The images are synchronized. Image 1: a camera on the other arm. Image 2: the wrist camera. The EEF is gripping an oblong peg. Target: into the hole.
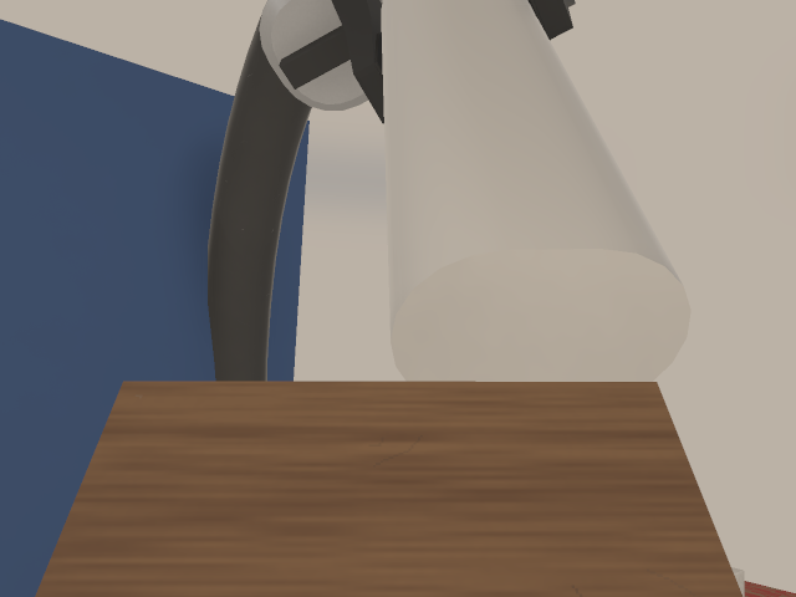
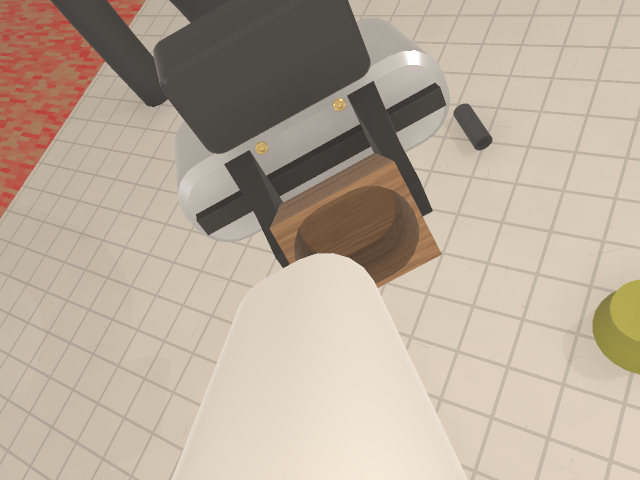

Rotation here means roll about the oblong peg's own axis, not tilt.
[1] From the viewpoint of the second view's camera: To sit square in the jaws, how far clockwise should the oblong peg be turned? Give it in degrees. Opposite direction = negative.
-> 29
